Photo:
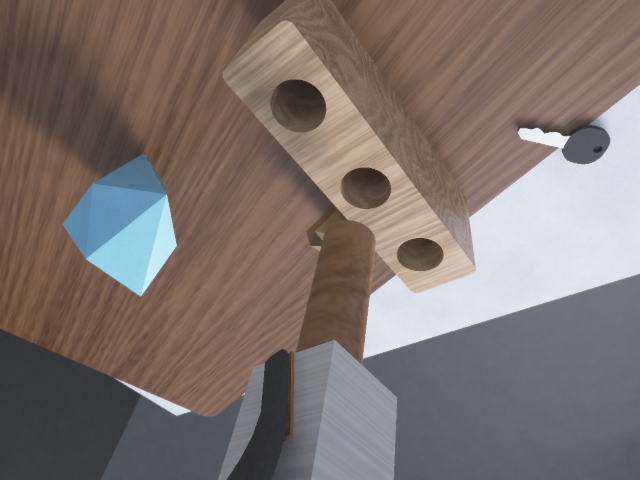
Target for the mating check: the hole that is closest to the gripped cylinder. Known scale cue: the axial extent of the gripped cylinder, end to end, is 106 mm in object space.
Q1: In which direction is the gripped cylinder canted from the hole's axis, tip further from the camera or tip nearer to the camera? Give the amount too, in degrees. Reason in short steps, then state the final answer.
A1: If it were straight, the gripped cylinder would be seen about 43° from end-on
It's seen about 42° from end-on
Its rear end leans 43 - 42 = 1° nearer to the camera, so its tip points further from the camera
Answer: 1° further

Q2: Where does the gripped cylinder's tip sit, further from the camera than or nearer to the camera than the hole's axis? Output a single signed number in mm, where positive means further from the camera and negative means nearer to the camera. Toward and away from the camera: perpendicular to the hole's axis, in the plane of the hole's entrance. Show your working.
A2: Tip at [349, 240], hole at [365, 188]
Gap along the axis ≈ 22.5 mm
Pushed straight in, it lands at [354, 206]
Its miss has a component of 18.4 px further from the camera
Scale that way ≈ 1.86 px/mm
Offset = 18.4 / 1.86 = 9.9 mm
Answer: 9.9

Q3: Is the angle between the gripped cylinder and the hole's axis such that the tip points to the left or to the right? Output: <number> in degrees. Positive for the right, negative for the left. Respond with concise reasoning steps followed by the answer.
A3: Tip at [349, 240]
50 mm back along its center line: [331, 343]
If it were straight, that would be at [332, 344]
The difference has a component of 1.5 px to the left
At about 3.1 px/mm, that's 1.5 / 3.1 = 0.5 mm
Its rear end leans asin(0.5 / 50) = 1° that way, so its tip points to the right
Answer: 1
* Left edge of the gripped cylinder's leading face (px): [323, 236]
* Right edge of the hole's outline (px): [390, 192]
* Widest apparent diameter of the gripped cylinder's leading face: 52 px
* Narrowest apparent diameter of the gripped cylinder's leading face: 39 px
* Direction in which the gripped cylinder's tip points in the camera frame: [0.16, -0.66, 0.73]
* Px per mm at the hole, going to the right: 2.4
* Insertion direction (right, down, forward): [0.15, -0.67, 0.73]
